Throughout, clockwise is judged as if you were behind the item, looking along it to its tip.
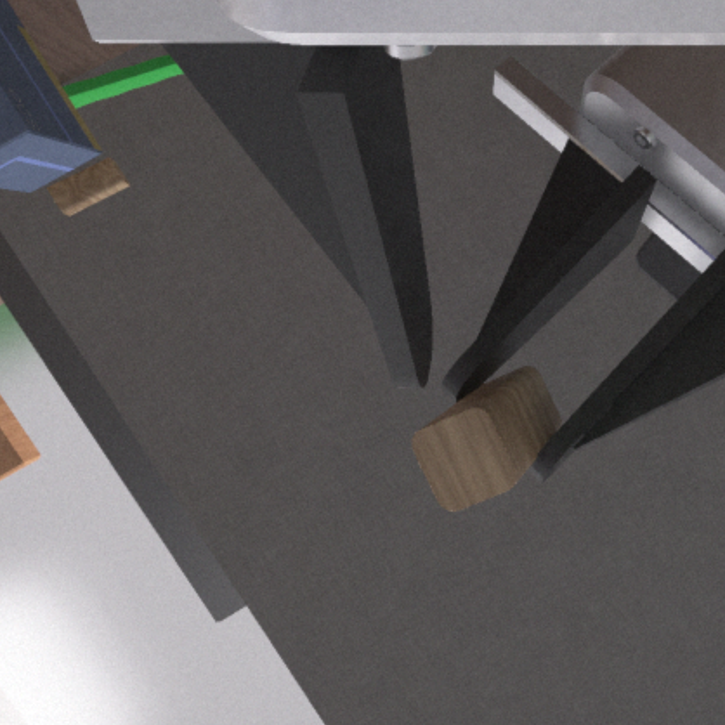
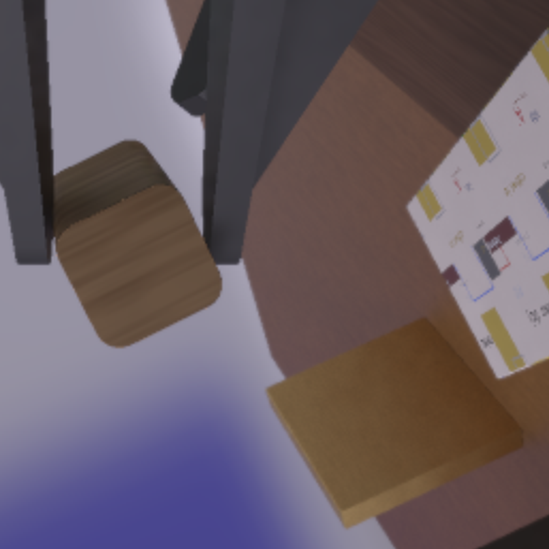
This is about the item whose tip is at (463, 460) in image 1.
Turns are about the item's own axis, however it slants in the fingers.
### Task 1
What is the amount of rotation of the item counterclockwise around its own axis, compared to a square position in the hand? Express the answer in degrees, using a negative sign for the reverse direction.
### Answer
+26
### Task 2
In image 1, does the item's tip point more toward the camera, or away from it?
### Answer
Toward
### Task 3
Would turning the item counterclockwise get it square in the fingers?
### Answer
No
